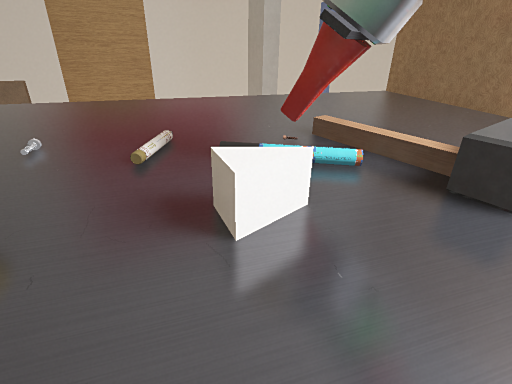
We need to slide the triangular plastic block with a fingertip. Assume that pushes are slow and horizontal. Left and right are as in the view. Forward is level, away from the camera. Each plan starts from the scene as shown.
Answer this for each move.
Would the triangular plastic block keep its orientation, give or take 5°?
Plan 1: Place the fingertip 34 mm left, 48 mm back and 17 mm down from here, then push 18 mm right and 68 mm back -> No.
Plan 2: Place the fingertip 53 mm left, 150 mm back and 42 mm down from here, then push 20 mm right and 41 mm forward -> No.
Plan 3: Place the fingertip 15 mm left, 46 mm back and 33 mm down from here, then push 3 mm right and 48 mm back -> No.
